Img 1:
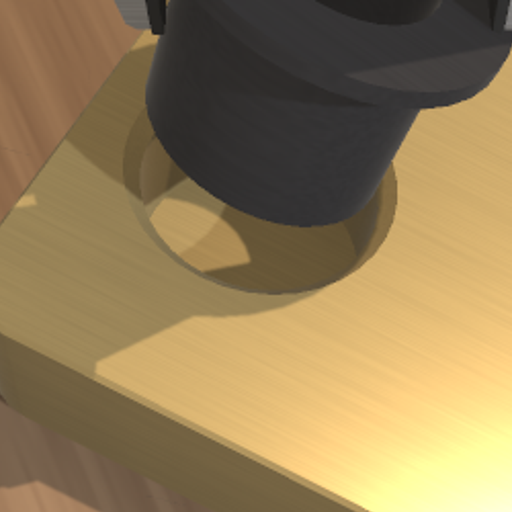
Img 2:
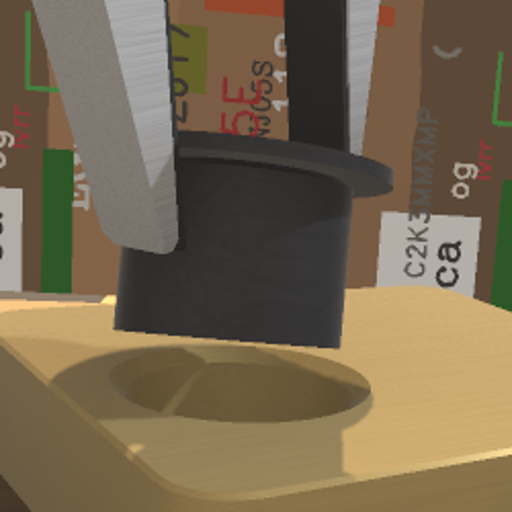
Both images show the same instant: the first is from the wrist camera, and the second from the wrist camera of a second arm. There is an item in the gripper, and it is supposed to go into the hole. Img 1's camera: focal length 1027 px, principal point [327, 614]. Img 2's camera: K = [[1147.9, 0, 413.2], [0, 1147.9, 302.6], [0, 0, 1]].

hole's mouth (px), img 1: [262, 175]
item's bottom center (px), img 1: [267, 129]
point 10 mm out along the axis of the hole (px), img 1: [271, 113]
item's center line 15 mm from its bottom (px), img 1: [312, 17]
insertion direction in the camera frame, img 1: [-0.16, 0.30, 0.94]
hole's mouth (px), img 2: [241, 380]
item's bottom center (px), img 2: [228, 339]
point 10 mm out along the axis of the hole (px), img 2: [245, 305]
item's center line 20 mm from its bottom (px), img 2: [242, 187]
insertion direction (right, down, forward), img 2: [-0.08, 0.97, 0.22]
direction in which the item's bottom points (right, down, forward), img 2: [-0.08, 1.00, -0.04]
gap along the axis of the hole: 5.0 mm
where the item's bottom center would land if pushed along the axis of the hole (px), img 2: [226, 376]
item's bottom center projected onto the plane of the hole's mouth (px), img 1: [263, 159]

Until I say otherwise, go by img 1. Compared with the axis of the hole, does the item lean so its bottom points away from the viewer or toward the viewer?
toward

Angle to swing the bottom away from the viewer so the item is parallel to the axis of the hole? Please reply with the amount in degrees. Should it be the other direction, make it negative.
8

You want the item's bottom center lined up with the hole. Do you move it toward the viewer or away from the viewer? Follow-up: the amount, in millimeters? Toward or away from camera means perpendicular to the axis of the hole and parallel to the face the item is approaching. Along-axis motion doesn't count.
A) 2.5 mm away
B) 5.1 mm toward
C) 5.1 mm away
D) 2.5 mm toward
D

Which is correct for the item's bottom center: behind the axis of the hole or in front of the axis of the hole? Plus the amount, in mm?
behind, 2.5 mm

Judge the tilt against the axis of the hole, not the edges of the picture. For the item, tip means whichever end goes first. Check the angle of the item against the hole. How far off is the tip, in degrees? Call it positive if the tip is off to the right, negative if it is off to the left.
-12°

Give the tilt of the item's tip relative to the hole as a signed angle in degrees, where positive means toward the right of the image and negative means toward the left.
-12°

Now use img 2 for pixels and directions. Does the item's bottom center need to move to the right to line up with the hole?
yes

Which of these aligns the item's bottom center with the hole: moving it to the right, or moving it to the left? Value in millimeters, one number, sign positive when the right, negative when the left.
2.0
